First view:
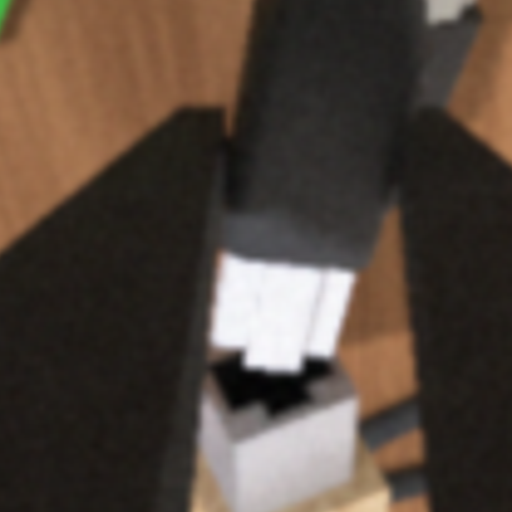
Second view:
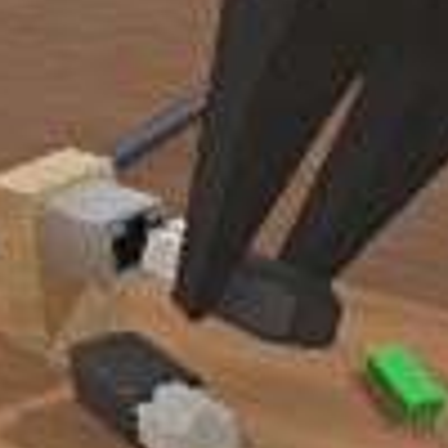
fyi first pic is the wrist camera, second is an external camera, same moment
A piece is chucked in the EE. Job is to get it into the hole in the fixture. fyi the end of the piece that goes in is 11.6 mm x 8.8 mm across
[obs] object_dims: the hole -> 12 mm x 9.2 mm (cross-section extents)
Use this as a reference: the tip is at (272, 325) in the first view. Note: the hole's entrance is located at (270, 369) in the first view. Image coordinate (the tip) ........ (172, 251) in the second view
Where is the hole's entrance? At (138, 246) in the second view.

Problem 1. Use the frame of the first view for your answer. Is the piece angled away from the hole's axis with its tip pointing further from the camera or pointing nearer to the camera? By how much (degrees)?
4° nearer

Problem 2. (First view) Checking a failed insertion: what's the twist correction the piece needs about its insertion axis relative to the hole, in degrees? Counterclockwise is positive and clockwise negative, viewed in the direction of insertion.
25°

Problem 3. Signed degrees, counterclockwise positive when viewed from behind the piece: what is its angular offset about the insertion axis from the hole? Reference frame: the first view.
-25

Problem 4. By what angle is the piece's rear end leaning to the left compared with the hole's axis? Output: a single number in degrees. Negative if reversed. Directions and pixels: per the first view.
-9

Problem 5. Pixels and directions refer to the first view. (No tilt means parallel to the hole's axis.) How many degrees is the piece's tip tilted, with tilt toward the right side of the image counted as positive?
-9°

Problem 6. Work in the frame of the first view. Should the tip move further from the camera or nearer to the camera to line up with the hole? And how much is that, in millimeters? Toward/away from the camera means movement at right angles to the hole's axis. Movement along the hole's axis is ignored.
0.9 mm further

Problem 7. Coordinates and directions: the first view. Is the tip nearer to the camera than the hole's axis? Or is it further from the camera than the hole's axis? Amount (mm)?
0.9 mm nearer
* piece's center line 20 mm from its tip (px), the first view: (303, 187)
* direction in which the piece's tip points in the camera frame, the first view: [-0.16, 0.71, 0.68]
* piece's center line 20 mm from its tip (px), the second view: (232, 281)
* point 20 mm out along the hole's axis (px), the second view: (212, 269)
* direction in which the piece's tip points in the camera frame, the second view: [-0.56, -0.25, 0.79]
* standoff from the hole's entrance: 9.4 mm
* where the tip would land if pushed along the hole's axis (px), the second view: (138, 241)
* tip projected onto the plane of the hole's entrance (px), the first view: (273, 376)
